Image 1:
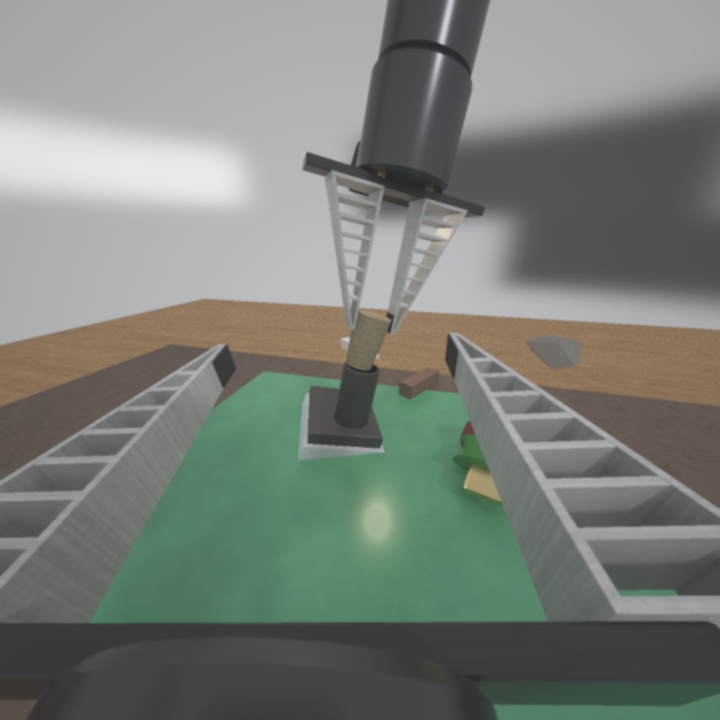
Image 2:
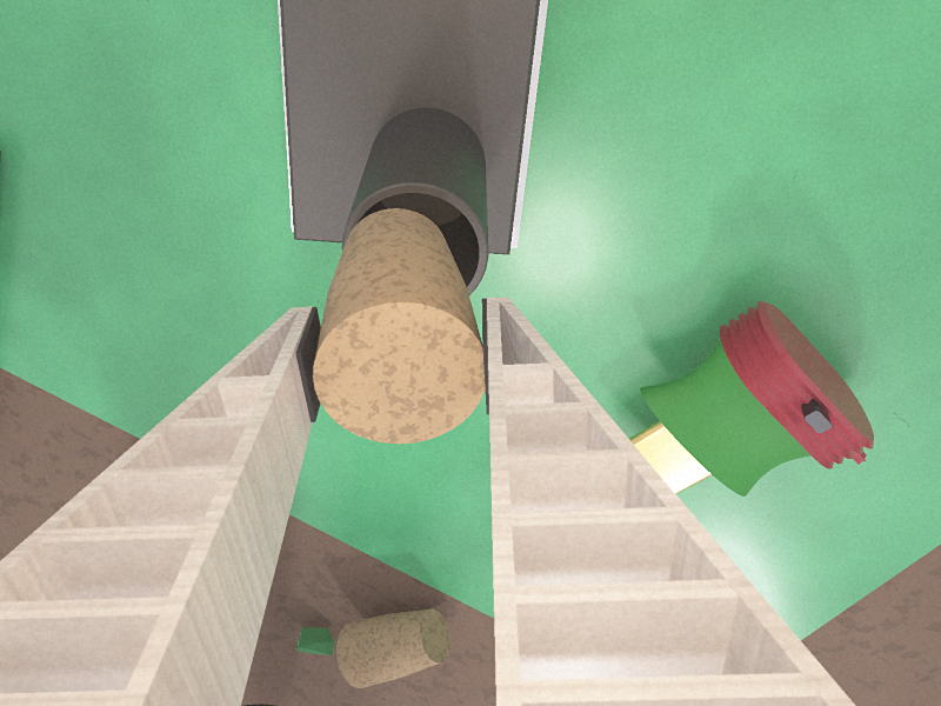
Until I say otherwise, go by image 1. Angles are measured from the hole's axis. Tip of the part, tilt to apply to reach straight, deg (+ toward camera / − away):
-2°

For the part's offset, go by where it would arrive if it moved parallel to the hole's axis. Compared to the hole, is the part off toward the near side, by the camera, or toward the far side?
Toward the near side, 1.1 mm.

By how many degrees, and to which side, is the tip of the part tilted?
6° to the left

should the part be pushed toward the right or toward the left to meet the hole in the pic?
toward the right
